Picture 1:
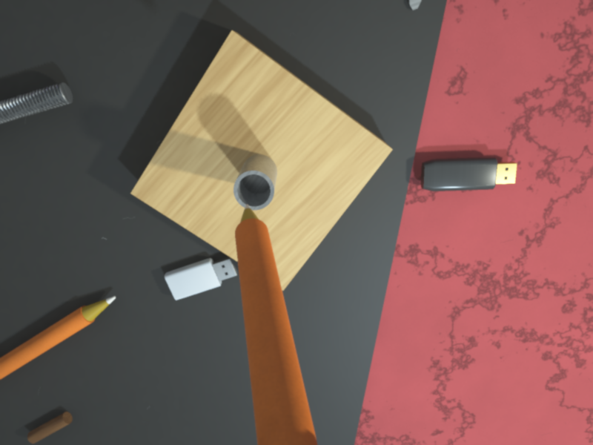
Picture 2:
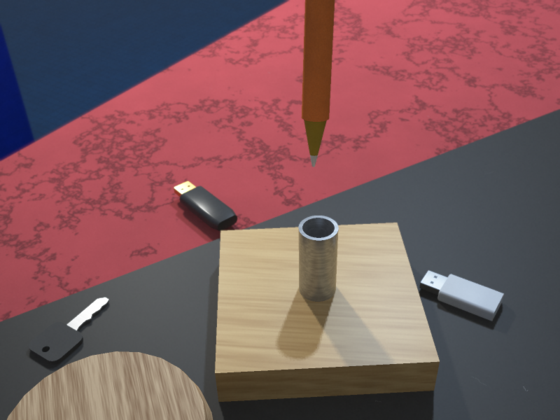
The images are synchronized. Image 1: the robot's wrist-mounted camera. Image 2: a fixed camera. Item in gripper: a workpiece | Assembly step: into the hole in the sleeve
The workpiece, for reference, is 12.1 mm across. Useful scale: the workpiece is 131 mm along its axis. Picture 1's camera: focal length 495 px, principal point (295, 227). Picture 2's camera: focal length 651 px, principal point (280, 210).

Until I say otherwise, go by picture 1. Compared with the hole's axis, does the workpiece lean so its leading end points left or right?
left
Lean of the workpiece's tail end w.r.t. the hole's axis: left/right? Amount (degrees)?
right, 12°
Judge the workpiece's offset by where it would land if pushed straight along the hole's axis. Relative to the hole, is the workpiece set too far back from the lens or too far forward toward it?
Too far forward toward the lens, 3 mm.
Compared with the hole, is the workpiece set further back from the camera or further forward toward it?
Further forward
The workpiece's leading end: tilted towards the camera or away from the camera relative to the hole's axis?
towards
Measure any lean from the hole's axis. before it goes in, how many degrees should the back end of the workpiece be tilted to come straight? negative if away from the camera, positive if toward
+7°
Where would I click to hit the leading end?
(247, 205)
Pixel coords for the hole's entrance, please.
(253, 190)
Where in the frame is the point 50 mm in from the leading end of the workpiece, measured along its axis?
(258, 276)
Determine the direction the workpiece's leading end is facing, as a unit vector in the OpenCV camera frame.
[-0.16, -0.48, 0.86]
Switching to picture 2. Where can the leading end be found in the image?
(313, 166)
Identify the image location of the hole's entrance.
(318, 227)
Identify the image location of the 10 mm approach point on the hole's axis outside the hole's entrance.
(318, 211)
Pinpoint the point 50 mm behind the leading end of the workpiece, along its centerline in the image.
(317, 53)
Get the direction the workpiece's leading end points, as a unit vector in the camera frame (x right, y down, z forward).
[-0.02, 0.91, 0.41]
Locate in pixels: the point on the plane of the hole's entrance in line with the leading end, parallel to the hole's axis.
(312, 230)
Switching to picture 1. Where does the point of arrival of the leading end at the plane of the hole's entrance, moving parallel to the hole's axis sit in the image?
(254, 183)
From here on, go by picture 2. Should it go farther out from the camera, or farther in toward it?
Farther out from the camera, 2 mm.
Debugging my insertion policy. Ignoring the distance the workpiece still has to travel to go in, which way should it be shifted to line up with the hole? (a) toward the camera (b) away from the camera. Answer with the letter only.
b
